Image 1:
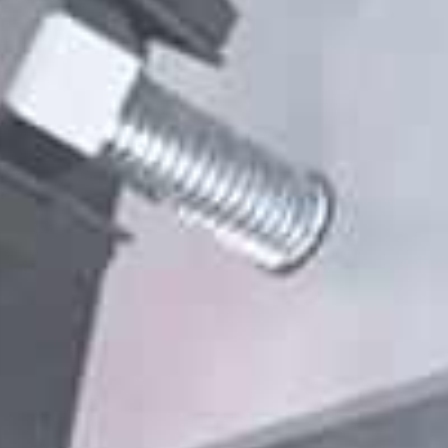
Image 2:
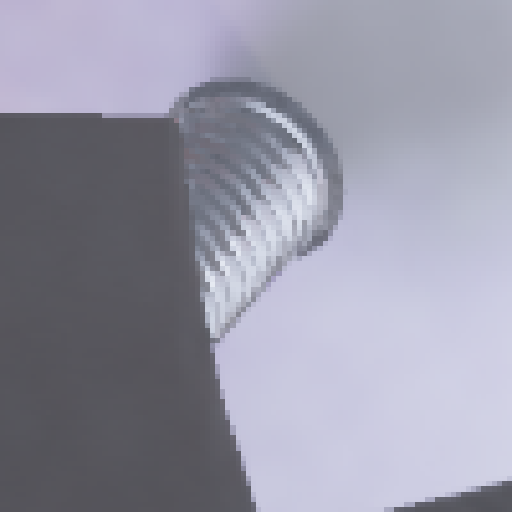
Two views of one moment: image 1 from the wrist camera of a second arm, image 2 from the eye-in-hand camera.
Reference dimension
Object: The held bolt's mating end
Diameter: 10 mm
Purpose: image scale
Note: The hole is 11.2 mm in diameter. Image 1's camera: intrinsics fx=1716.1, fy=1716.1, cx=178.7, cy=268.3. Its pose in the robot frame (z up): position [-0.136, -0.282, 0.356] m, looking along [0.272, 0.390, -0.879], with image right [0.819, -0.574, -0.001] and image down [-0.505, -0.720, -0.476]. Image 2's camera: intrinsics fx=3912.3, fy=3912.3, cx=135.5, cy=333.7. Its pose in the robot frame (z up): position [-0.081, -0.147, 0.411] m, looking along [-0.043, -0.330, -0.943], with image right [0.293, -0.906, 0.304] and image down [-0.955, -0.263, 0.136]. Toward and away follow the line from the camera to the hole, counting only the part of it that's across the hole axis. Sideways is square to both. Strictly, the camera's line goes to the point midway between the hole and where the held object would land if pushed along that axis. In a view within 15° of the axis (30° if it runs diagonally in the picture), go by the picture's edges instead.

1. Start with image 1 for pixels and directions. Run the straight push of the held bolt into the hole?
Yes. It's lined up and straight, so slide it straight in.
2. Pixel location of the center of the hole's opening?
[294, 224]
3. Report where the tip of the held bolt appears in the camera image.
[293, 224]
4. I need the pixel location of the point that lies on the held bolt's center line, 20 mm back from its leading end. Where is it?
[134, 131]
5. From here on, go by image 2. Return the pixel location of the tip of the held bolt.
[249, 172]
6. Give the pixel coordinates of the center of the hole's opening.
[250, 171]
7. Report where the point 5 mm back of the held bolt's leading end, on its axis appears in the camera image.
[209, 214]
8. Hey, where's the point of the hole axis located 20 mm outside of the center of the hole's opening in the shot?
[82, 347]
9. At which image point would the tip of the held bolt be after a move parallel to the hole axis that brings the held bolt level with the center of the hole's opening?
[250, 171]
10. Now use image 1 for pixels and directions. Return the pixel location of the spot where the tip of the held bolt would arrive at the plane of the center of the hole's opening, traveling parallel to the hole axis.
[294, 224]
